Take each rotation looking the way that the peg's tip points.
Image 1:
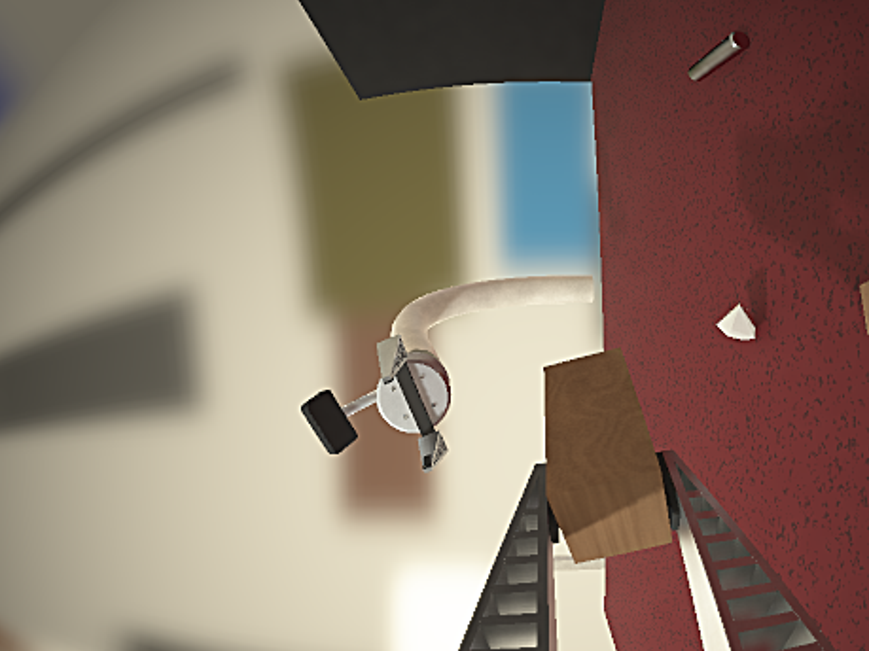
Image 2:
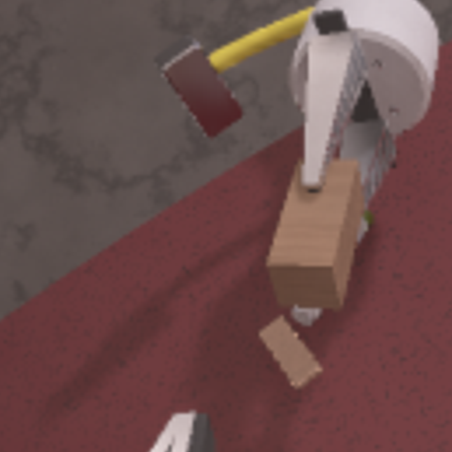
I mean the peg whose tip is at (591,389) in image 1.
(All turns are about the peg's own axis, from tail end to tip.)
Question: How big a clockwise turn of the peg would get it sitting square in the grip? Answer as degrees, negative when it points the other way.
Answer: 10
